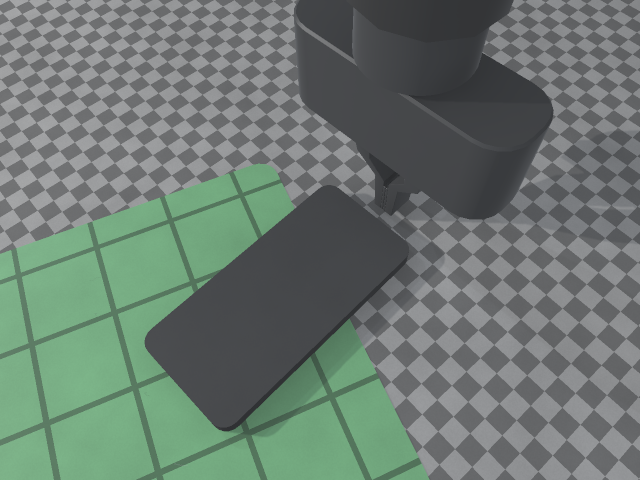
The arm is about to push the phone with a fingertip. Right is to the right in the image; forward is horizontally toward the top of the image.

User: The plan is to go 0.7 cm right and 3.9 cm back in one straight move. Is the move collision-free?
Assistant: No.
